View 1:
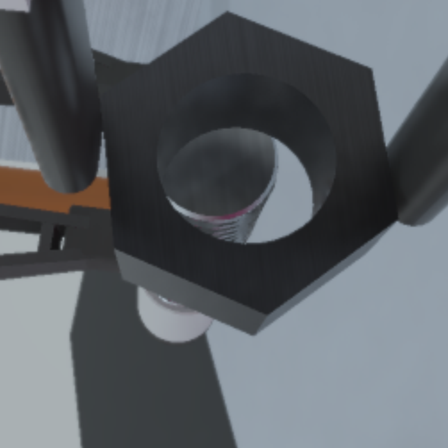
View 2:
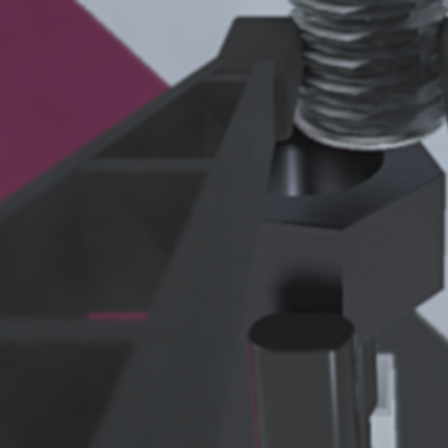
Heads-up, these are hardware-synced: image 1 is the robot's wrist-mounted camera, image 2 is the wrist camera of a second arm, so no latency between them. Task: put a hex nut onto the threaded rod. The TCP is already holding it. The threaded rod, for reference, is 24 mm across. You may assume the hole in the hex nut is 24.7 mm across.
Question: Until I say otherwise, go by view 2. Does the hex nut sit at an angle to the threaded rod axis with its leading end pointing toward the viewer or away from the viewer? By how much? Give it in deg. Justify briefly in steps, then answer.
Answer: Leading end at (305, 156)
20 mm back along its center line: (309, 269)
If it were straight, that would be at (309, 266)
The difference has a component of 2.8 px toward the viewer
At about 3.68 px/mm, that's 2.8 / 3.68 = 0.8 mm
Its rear end leans asin(0.8 / 20) = 2° that way, so its leading end points away from the viewer
Answer: Away, 2°

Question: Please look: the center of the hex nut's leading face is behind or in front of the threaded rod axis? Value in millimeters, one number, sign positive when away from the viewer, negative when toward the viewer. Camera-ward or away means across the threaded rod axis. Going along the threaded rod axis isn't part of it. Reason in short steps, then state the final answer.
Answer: View 2: leading end at (305, 156), threaded rod at (370, 115)
View 1: leading end at (235, 199), threaded rod at (213, 156)
Let g be the gap along the axis, d the offset away from view 2's camera, and s the offset to the right in view 2
s ≈ -10.0 mm
In view 2 it looks 6.3 mm out along the axis: 0.9 g - 0.44 d - 0.02 s = 6.3
In view 1 it looks 5.2 mm across the axis (right is positive): 1.0 d - 0.06 s = 5.2
Solving: g = 9.0 mm, d = 4.6 mm
Answer: 4.6
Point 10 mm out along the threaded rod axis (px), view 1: (218, 135)
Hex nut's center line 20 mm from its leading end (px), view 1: (246, 157)
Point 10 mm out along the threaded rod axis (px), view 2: (371, 174)
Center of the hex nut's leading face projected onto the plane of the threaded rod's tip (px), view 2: (303, 103)
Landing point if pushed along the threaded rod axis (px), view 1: (230, 215)
